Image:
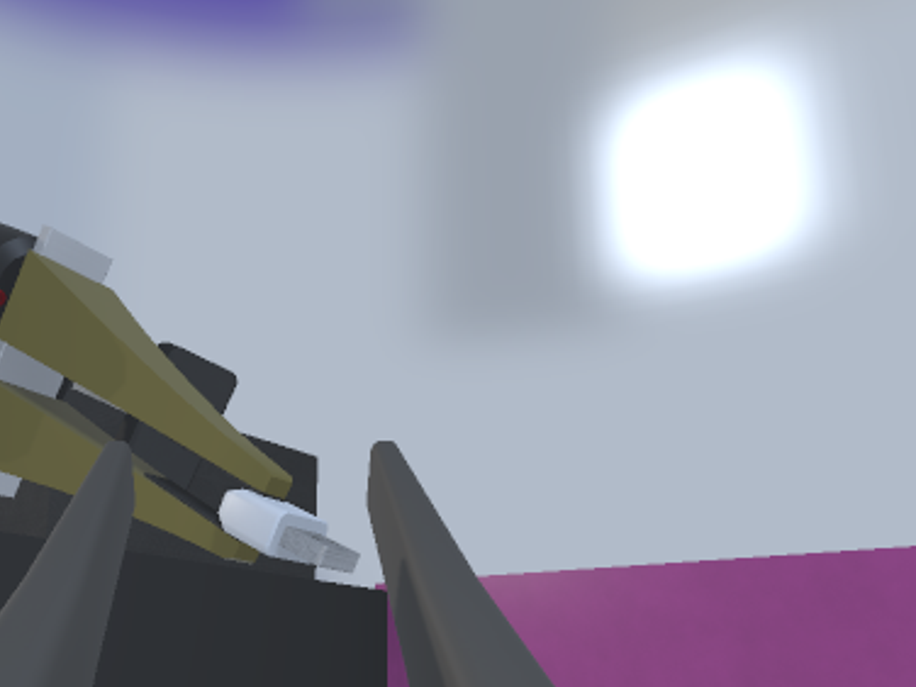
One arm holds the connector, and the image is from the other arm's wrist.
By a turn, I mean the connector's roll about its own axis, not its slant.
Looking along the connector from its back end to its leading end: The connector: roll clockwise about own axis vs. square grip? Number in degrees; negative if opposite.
1
